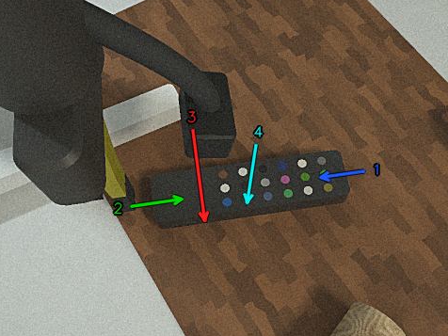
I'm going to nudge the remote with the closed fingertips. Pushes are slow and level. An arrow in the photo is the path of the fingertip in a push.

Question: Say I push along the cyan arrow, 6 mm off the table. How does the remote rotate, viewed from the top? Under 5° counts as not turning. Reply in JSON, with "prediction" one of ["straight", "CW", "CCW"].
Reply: {"prediction": "straight"}
